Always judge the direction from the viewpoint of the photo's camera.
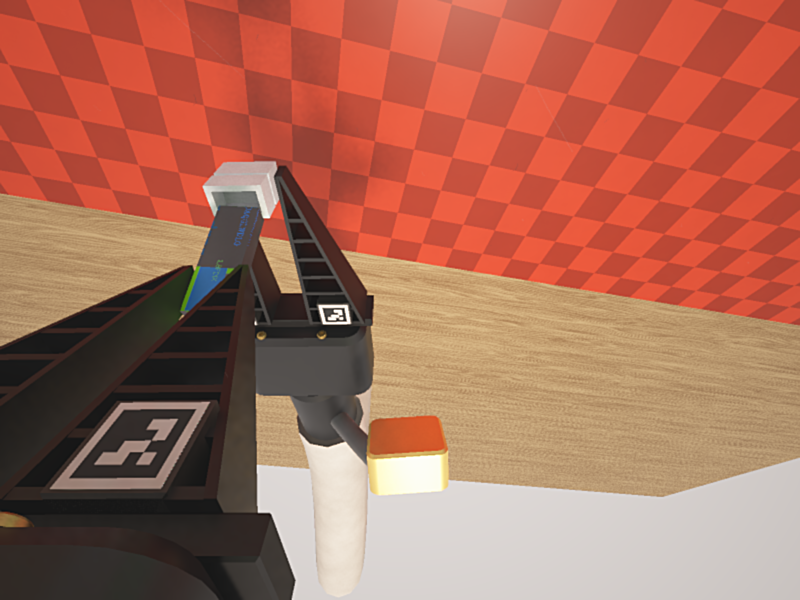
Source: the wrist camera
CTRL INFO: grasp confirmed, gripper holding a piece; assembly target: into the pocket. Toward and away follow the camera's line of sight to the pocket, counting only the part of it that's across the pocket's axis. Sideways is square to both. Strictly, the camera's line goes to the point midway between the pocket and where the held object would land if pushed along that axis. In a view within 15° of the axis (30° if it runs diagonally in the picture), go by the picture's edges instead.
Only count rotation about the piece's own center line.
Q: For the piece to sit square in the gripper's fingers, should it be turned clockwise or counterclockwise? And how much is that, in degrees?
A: 2° counterclockwise
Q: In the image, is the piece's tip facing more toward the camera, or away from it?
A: away
